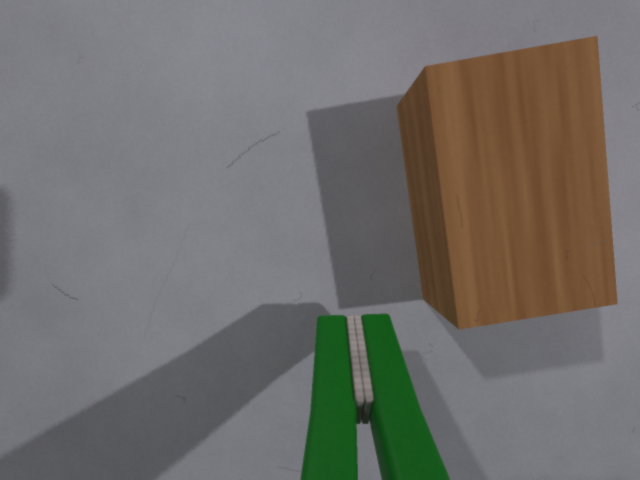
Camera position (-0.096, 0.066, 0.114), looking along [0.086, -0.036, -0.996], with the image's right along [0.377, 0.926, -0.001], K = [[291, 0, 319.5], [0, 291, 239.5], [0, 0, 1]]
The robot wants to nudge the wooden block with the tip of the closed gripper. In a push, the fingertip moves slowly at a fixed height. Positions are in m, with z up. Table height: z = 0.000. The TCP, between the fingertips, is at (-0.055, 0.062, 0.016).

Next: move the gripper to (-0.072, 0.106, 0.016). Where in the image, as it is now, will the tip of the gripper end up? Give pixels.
(456, 234)

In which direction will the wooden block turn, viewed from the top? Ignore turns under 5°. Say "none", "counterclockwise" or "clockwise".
counterclockwise

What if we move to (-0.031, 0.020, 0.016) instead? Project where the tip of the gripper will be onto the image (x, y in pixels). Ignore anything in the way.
(269, 431)
